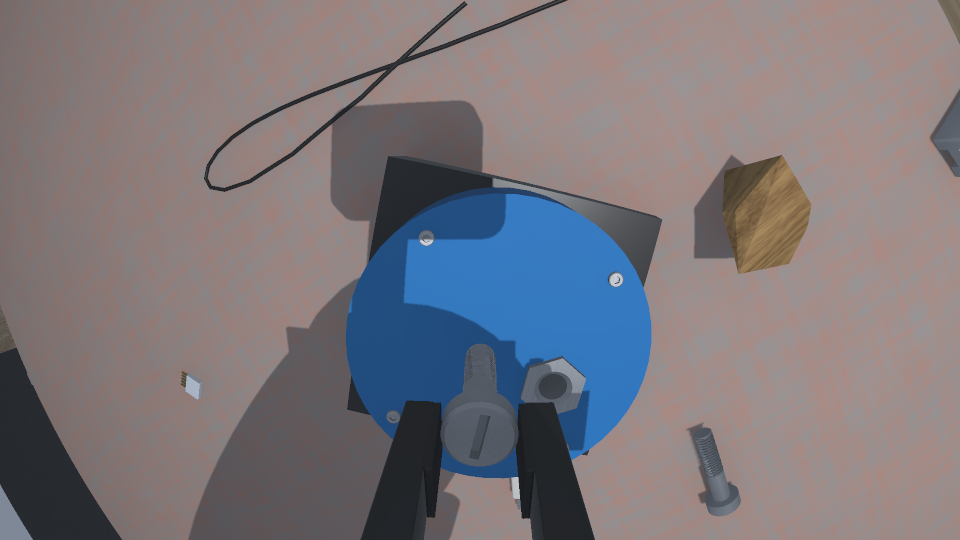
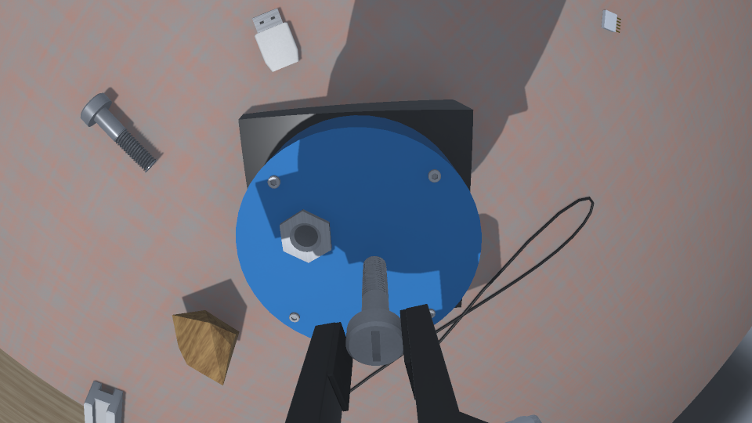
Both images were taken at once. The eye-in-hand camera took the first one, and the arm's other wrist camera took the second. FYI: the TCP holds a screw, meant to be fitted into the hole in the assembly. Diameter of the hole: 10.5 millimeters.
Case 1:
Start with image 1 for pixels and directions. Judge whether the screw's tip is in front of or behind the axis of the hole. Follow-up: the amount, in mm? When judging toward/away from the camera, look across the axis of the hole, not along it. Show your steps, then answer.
Image 1: leading end at (480, 356), hole at (553, 388)
Image 2: leading end at (374, 265), hole at (305, 237)
Let g be the gap along the axis, d the offset away from image 1's camera, and s the offset to the right in image 1
s ≈ -23.3 mm
In image 1 it looks -17.2 mm out along the axis: 0.47 g + 0.87 d + 0.12 s = -17.2
In image 2 it looks 1.8 mm out along the axis: 0.47 g - 0.62 d + 0.63 s = 1.8
Solving: g = 7.7 mm, d = -20.7 mm
So: In front, 20.7 mm

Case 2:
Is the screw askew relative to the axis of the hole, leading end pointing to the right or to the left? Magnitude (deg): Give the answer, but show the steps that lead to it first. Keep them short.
Leading end at (480, 356)
50 mm back along its center line: (479, 436)
If it were straight, that would be at (479, 436)
The difference has a component of 0.0 px to the right
At about 4.11 px/mm, that's 0.0 / 4.11 = 0.0 mm
Its back end leans asin(0.0 / 50) = 0° that way
So: 0°
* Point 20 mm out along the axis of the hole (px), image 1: (561, 416)
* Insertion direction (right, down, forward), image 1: [0.01, -0.23, 0.97]
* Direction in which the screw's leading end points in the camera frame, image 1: [0.01, -0.23, 0.97]
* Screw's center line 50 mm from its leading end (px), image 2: (376, 345)
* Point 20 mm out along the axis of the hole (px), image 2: (297, 260)
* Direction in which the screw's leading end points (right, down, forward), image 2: [-0.01, -0.38, 0.93]
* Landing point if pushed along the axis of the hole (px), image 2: (374, 256)
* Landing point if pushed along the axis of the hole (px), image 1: (480, 347)

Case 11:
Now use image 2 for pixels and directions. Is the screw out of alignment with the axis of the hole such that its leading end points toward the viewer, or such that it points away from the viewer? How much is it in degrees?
0°
